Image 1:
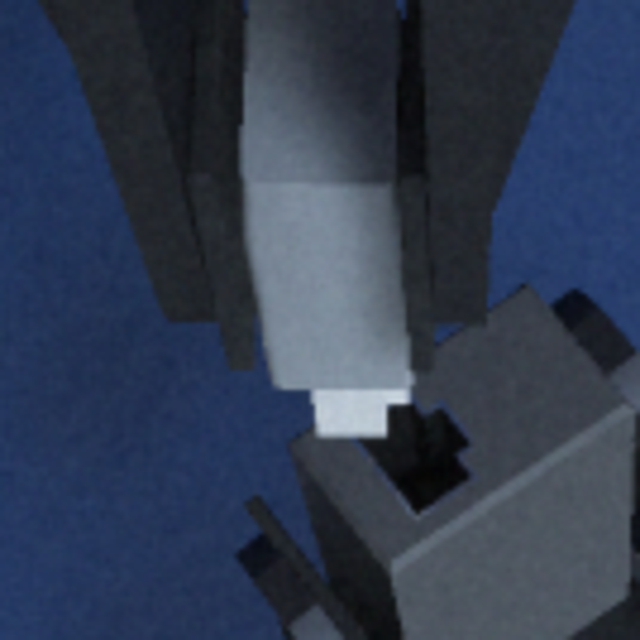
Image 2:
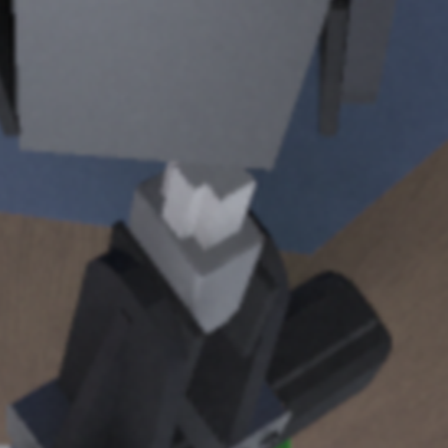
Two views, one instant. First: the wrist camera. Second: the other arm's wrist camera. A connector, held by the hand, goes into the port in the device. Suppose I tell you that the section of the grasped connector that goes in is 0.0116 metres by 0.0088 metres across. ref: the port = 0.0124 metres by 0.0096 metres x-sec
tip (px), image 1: [354, 382]
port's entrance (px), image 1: [411, 454]
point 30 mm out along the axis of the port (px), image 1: [383, 294]
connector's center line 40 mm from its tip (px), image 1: [325, 131]
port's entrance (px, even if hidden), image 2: [197, 98]
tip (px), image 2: [214, 160]
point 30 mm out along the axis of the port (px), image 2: [176, 199]
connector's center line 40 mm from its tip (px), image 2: [180, 284]
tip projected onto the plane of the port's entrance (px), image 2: [231, 96]
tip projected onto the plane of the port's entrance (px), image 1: [373, 472]
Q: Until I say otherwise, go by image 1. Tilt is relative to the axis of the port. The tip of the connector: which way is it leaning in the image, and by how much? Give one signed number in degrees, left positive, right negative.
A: 3°
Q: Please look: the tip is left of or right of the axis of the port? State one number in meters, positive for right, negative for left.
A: -0.0044
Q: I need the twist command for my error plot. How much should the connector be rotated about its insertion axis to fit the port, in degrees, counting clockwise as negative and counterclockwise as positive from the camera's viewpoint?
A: 36°
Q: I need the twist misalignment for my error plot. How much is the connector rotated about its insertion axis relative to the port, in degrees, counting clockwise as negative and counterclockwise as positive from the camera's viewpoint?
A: -36°
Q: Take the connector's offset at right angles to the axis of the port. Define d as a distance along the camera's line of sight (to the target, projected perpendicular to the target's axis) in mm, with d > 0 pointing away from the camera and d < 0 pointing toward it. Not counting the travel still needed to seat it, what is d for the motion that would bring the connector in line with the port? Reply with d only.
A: 1.2
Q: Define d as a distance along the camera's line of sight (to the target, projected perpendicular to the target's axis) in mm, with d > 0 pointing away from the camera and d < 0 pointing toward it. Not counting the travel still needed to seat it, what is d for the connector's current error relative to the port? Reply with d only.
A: -1.2
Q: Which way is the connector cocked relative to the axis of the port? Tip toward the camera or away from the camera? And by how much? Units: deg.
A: away, 3°
